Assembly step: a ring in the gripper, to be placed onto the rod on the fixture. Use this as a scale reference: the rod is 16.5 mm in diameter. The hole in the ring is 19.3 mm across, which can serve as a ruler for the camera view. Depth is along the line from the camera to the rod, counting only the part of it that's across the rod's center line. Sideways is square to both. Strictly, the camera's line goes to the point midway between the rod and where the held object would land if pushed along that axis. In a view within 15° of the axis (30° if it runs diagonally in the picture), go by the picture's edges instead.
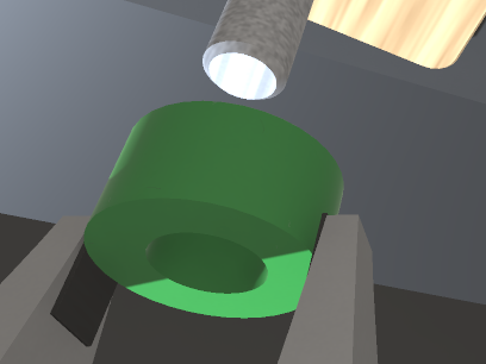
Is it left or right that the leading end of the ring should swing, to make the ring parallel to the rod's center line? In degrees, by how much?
0°
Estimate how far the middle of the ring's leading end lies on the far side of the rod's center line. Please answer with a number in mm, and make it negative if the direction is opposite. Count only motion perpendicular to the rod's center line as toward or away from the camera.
-3.2
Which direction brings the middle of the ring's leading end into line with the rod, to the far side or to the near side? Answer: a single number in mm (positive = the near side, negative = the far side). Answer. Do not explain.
-3.2
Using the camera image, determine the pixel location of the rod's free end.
[243, 77]
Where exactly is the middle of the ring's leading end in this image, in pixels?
[240, 170]
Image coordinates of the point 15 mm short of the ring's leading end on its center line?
[217, 237]
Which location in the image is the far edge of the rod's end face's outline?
[236, 96]
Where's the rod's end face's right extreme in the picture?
[275, 88]
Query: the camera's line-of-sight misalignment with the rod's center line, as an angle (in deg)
48
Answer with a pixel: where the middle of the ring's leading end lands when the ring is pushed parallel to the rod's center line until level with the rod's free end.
[273, 76]
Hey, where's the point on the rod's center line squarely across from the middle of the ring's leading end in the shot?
[207, 170]
